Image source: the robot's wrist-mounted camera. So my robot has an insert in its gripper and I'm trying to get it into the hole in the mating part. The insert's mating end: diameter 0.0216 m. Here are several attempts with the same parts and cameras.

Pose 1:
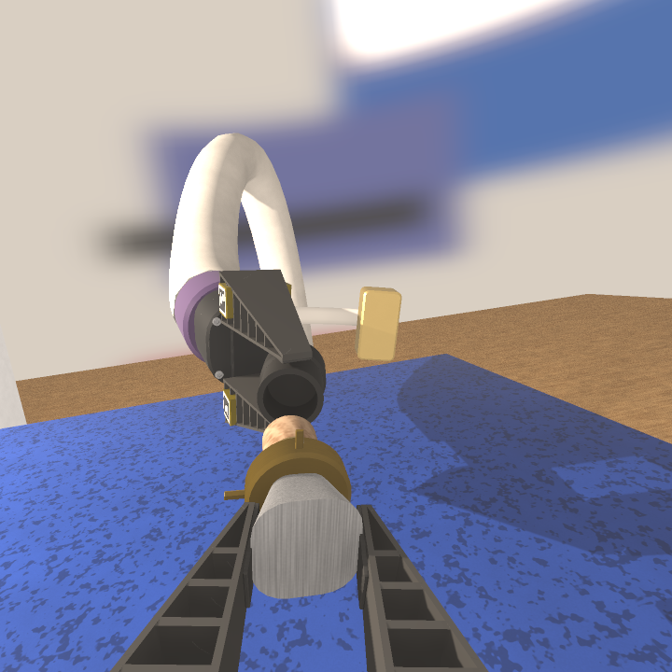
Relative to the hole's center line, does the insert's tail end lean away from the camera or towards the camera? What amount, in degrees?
2 deg towards
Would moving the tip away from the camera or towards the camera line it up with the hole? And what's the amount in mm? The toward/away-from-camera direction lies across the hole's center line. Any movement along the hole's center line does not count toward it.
6.8 mm towards

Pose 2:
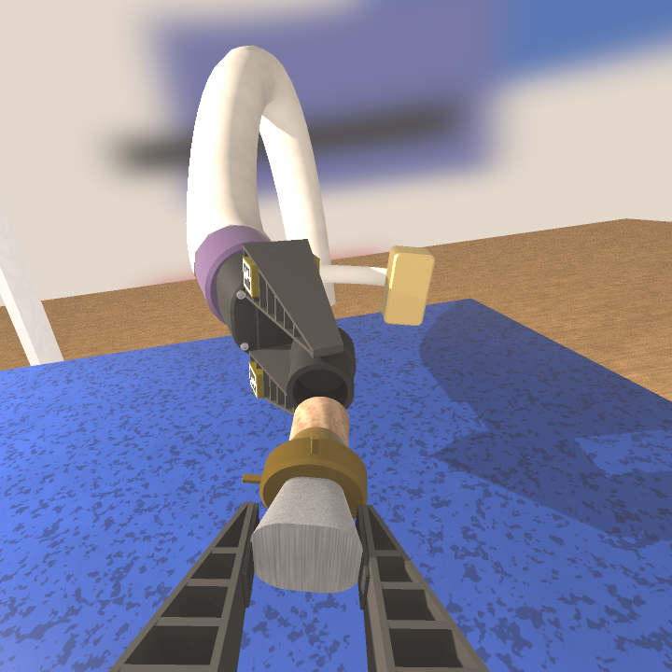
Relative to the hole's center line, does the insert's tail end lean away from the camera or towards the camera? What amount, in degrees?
3 deg away
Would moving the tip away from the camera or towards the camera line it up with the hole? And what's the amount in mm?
2.8 mm away

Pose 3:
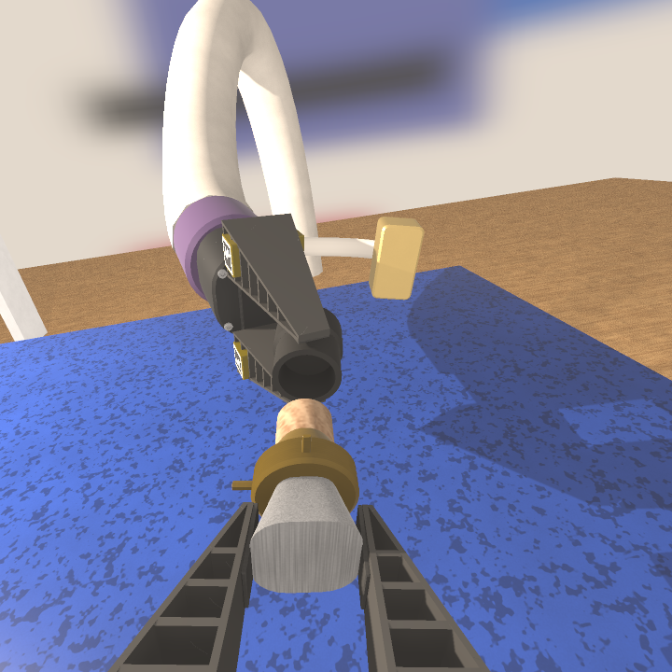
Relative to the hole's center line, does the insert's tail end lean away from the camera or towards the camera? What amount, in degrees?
5 deg towards
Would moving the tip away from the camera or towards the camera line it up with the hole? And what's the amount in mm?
4.9 mm towards

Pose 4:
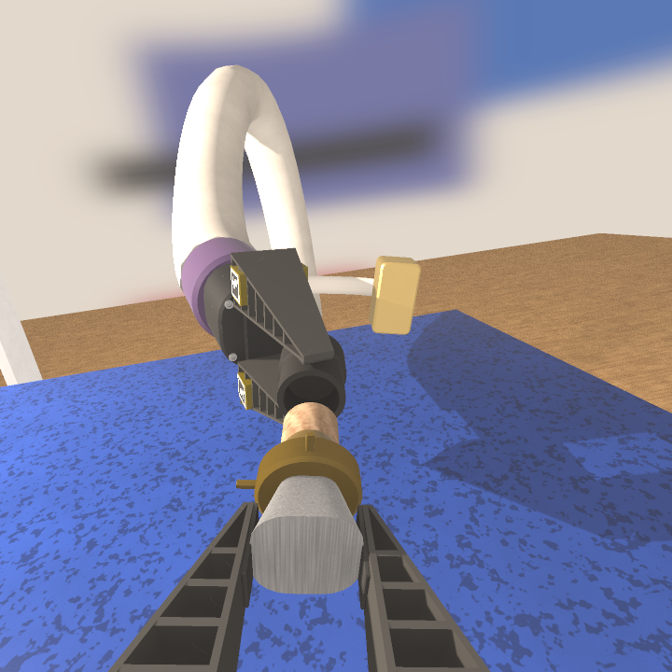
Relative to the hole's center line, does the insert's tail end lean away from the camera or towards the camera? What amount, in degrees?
0 deg
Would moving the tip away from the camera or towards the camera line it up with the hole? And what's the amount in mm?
0.0 mm

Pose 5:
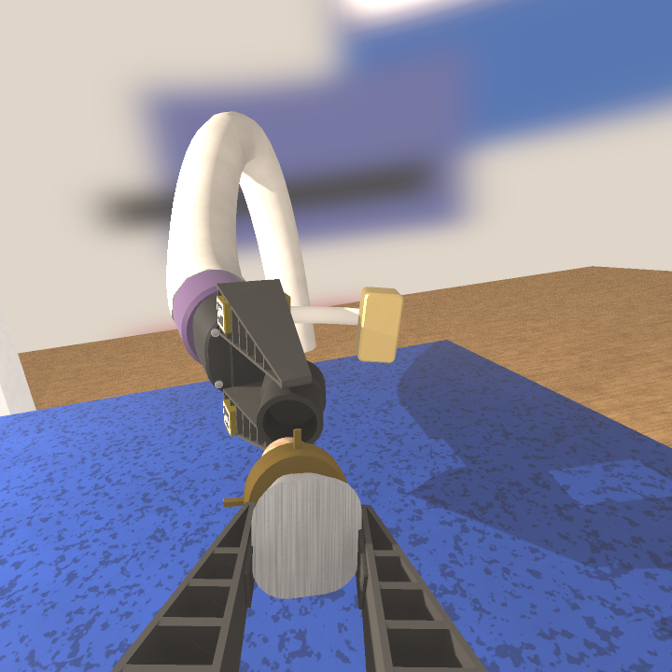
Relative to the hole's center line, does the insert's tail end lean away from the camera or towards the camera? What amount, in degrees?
20 deg towards
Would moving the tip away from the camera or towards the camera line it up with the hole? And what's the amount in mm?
6.1 mm towards

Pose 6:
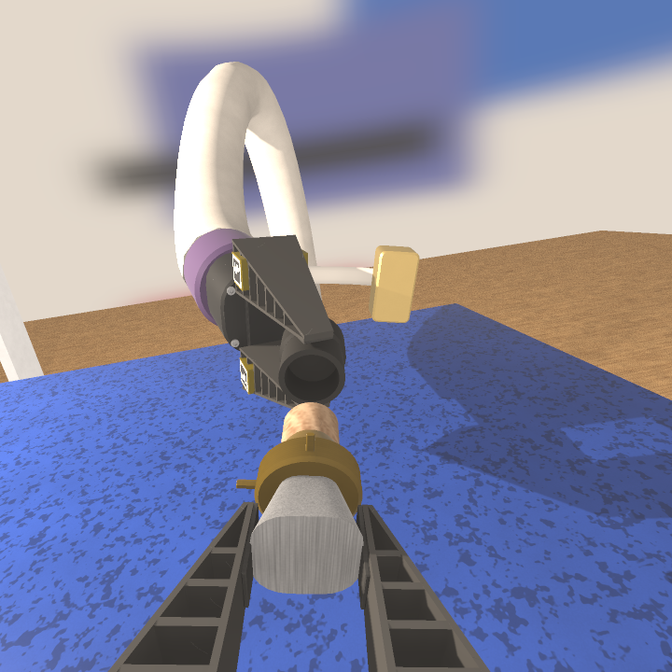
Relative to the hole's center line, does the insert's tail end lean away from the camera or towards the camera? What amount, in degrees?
0 deg
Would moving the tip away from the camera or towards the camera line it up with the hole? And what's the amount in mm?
5.6 mm towards

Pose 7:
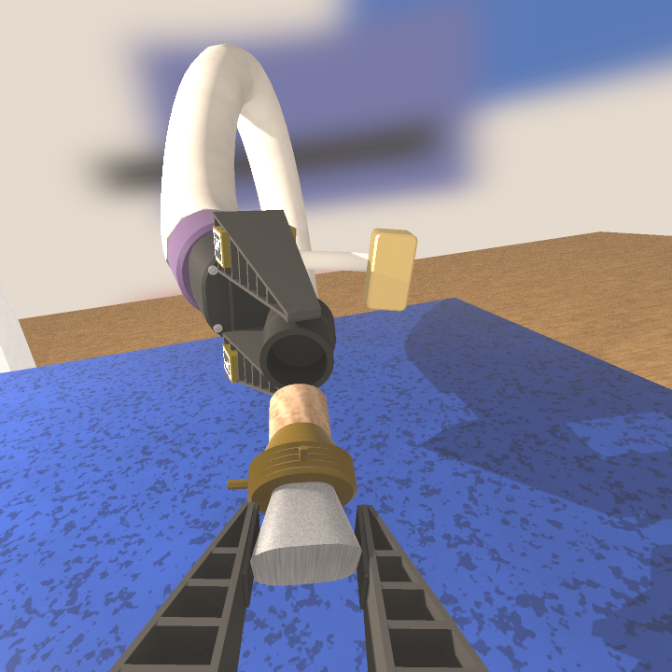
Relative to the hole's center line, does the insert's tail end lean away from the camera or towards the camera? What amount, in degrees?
17 deg away
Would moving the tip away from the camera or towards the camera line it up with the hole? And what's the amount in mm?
8.3 mm towards

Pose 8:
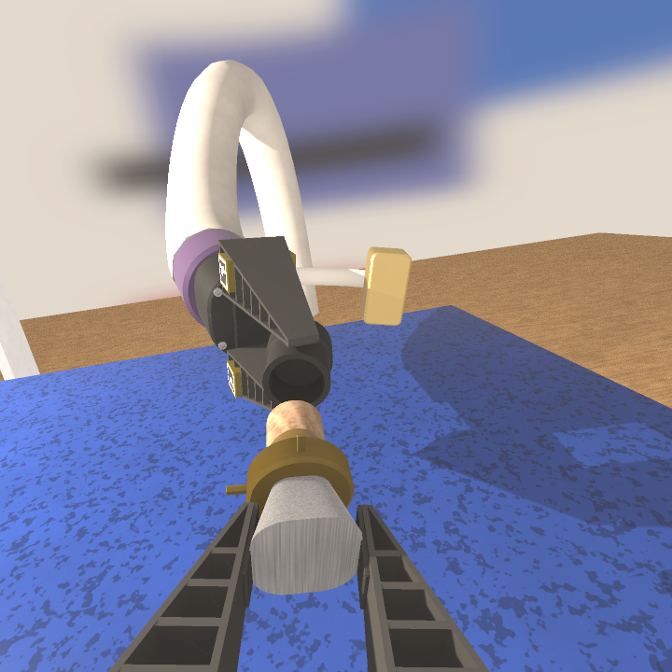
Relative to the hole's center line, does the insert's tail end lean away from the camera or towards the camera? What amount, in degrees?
1 deg away
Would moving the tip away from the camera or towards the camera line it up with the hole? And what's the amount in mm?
4.3 mm towards
